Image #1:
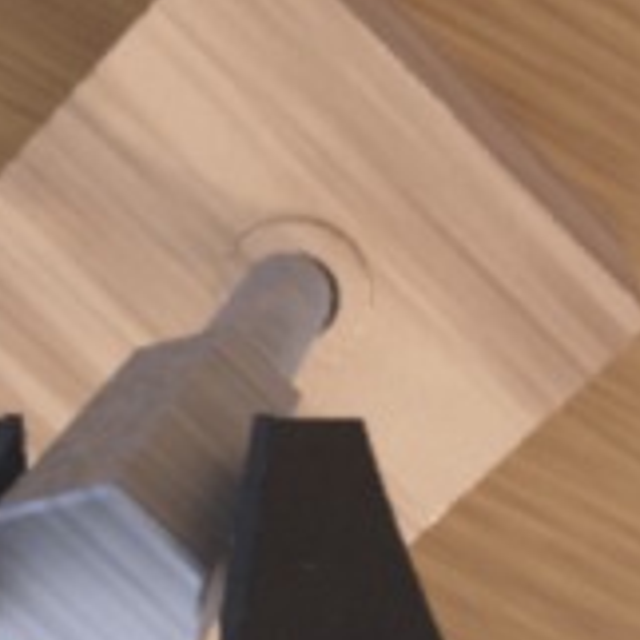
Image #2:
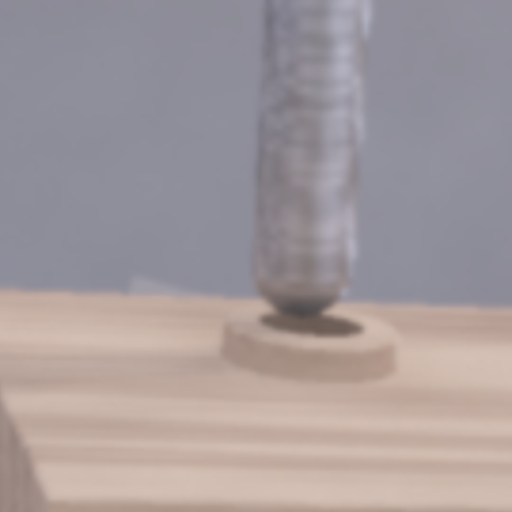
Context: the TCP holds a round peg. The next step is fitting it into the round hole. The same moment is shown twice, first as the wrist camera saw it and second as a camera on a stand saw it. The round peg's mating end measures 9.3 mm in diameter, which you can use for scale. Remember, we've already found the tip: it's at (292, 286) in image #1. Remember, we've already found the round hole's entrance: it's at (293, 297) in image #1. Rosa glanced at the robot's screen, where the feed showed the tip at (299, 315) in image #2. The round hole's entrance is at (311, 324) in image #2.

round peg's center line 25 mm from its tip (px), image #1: (252, 349)
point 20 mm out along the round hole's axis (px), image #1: (274, 352)
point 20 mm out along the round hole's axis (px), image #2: (335, 108)
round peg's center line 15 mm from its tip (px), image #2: (308, 155)
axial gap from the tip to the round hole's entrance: 0.6 mm
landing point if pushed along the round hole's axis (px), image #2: (298, 321)
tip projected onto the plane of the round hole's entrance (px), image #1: (293, 285)

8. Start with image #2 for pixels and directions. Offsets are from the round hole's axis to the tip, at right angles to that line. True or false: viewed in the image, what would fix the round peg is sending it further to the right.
True

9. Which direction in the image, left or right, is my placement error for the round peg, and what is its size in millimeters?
Left, 1.2 mm

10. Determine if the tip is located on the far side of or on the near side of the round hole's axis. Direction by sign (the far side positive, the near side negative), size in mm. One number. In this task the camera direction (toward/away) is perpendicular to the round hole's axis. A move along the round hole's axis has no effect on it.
0.6

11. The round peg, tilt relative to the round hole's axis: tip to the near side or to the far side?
far side

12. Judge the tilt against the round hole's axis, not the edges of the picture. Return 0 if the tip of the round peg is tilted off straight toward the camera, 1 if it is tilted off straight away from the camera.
1
